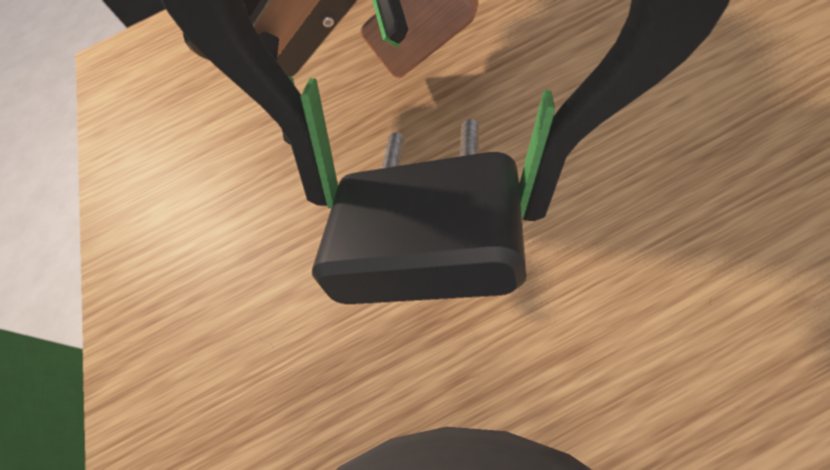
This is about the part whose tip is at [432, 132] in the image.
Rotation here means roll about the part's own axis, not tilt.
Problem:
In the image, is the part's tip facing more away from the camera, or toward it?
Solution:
Away

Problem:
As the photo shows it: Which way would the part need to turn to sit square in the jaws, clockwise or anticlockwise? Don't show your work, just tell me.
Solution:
Clockwise

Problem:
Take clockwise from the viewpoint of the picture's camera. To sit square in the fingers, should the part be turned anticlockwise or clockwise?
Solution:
Clockwise
